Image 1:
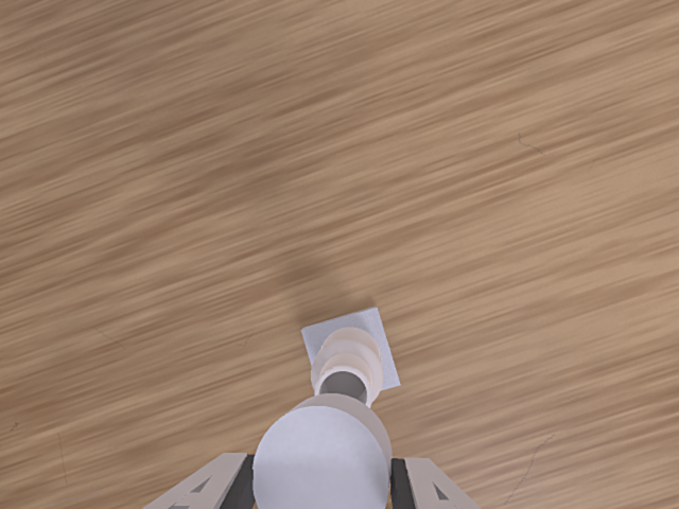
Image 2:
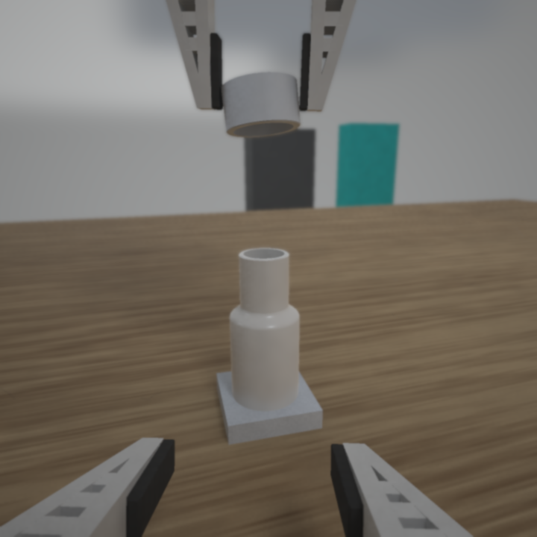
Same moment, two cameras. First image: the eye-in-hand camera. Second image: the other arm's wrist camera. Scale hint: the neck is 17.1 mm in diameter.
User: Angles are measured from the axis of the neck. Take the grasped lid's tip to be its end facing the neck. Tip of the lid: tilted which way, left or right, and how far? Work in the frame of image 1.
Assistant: 6.9° to the right
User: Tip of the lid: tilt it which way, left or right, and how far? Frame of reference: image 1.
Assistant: 6.9° to the left
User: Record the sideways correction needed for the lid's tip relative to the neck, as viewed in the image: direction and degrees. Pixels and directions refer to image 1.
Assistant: Left, 6.9°
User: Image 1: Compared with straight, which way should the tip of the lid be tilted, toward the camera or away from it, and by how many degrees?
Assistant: Toward the camera, 5.7°
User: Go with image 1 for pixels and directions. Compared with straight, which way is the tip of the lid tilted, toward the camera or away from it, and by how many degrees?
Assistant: Away from the camera, 5.7°
